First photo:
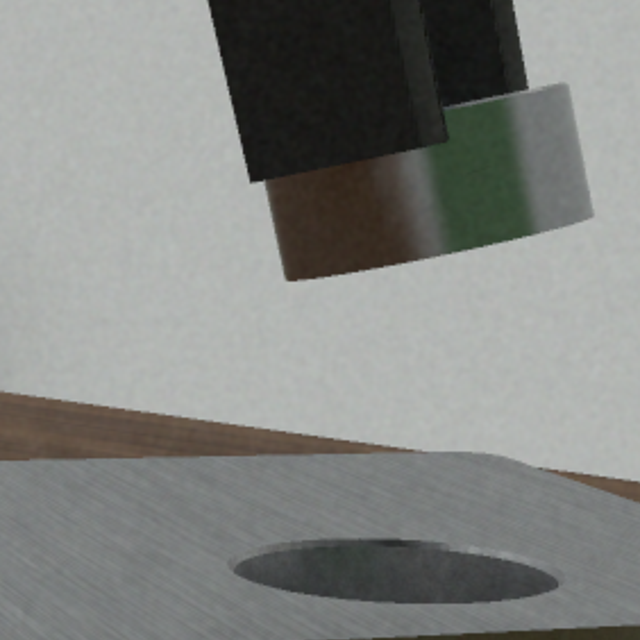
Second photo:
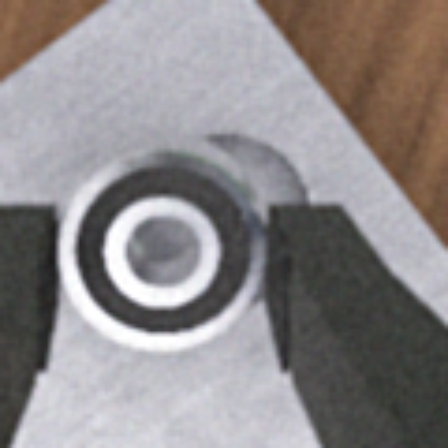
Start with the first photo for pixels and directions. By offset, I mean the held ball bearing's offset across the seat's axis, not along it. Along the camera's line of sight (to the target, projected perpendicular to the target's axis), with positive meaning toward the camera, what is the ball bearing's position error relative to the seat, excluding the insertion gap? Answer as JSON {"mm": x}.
{"mm": -9.6}
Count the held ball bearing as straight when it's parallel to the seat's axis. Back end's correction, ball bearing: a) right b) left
a
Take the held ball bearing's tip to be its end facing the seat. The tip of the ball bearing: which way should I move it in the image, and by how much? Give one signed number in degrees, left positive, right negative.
14°
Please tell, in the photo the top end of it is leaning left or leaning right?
left
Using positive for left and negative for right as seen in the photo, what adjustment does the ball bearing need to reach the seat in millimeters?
+2.6 mm
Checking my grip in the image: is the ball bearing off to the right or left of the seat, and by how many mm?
Right, 2.6 mm
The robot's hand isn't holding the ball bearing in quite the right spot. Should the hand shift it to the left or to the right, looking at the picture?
It should shift it to the left.
